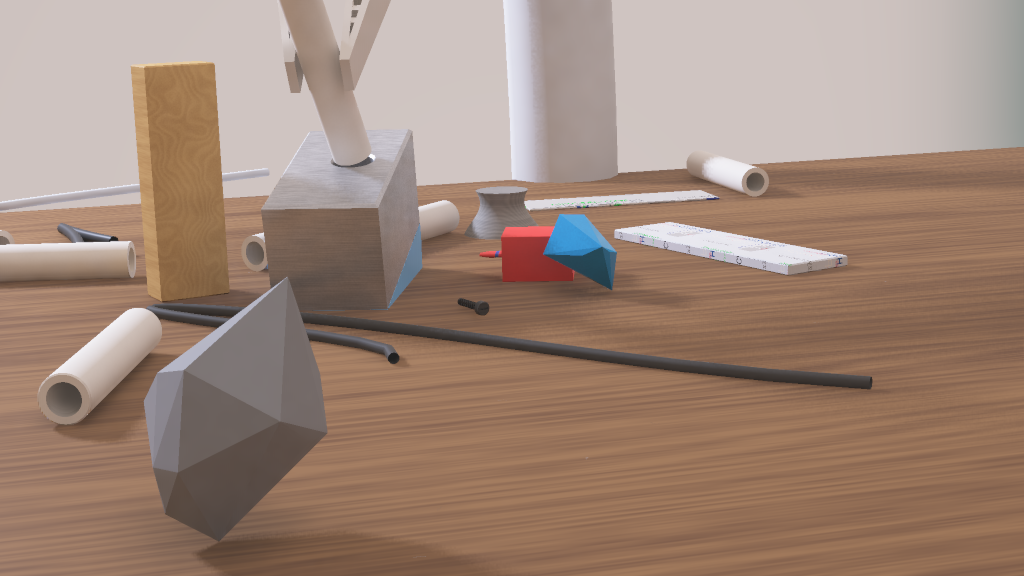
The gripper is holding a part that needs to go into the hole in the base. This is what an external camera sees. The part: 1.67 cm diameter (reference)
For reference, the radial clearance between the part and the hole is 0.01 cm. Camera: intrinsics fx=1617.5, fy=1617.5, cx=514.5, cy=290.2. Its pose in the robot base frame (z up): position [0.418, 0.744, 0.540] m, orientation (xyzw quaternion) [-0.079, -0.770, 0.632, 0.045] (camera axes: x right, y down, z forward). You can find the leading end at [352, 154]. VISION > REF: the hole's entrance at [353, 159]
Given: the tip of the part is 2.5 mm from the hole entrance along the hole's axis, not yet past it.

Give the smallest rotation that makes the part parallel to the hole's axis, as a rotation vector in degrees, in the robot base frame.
[11, -12, 2]
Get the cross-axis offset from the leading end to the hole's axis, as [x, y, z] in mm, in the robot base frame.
[0.0, 0.0, 0.0]
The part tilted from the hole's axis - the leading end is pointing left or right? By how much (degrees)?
Right, 11°
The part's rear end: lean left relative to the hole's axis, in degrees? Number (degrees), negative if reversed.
+11
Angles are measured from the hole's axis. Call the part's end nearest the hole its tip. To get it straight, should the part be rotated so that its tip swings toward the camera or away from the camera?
Toward the camera
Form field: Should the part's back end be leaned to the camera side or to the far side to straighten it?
The back end should be leaned 12° to the far side.
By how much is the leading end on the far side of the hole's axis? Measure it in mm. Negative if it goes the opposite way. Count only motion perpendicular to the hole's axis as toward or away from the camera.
0.0
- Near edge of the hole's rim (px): [353, 166]
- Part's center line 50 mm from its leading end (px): [318, 52]
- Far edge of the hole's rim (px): [352, 153]
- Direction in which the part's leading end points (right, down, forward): [0.22, 0.77, 0.60]
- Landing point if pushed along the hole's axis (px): [353, 159]
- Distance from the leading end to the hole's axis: 0.0 mm
